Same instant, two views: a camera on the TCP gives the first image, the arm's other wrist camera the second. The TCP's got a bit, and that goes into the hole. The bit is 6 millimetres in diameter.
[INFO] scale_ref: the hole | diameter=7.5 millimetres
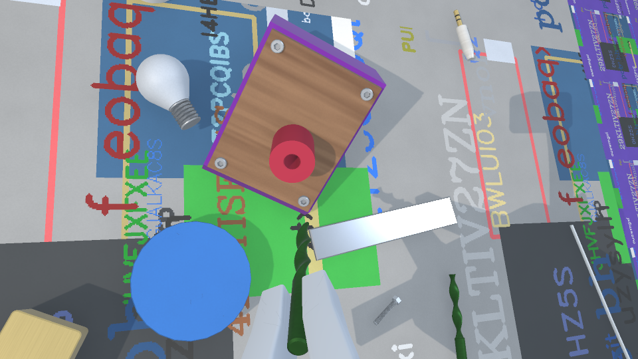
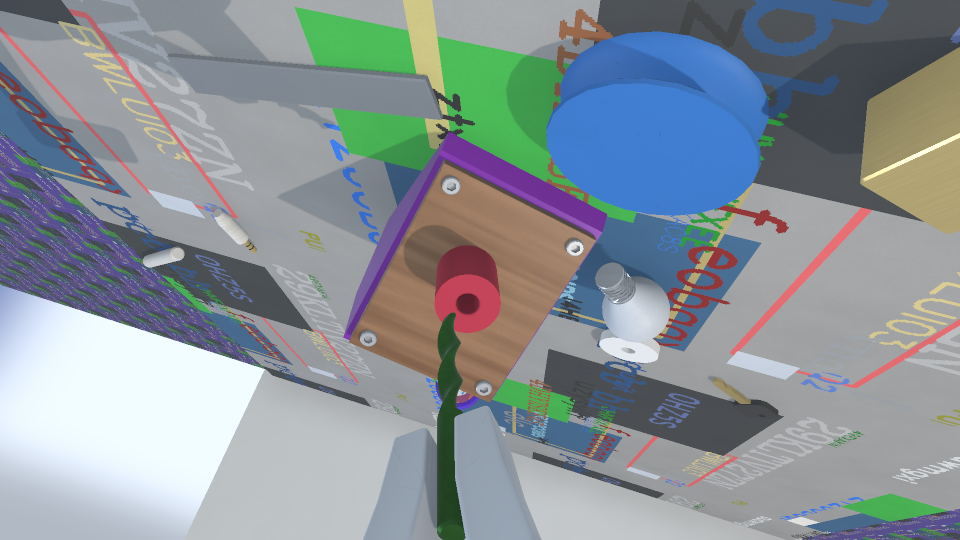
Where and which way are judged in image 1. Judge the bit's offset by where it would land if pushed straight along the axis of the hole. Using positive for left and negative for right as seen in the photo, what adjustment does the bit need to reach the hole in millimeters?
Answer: +6.0 mm
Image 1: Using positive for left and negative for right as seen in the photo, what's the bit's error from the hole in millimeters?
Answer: -6.0 mm
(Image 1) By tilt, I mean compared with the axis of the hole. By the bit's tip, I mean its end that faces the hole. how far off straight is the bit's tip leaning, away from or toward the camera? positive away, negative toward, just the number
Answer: +3.8°
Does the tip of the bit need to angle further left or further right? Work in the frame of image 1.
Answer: Further left
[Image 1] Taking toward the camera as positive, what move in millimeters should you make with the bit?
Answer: 13.6 mm
